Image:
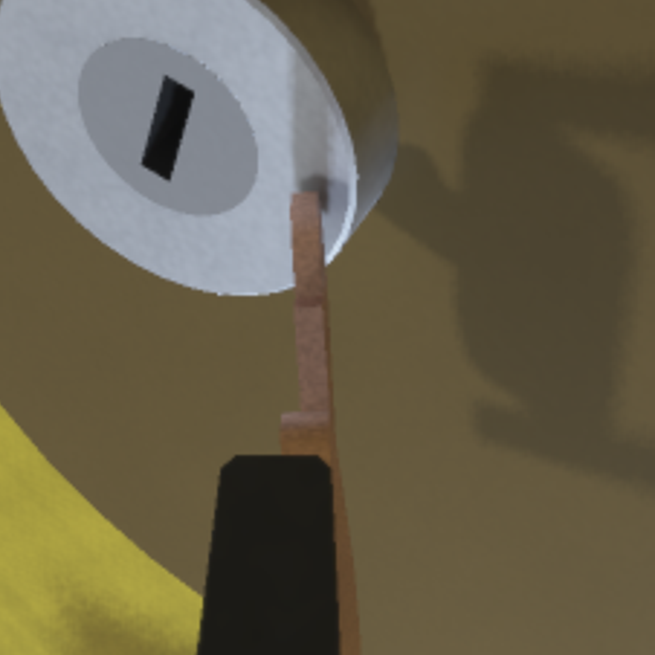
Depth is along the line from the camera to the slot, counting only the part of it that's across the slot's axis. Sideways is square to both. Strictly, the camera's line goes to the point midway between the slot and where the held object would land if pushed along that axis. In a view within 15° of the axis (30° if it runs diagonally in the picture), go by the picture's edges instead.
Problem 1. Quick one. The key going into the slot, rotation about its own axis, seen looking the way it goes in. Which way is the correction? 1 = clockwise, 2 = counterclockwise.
1
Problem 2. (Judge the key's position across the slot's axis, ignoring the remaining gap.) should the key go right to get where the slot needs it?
no
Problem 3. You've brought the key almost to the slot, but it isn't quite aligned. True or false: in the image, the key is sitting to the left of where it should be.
False
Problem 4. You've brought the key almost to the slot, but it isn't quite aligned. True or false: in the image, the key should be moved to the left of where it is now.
True
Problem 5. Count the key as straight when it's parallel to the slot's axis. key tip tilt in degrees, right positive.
-30
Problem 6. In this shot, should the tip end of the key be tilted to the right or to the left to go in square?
It should be tilted to the right.
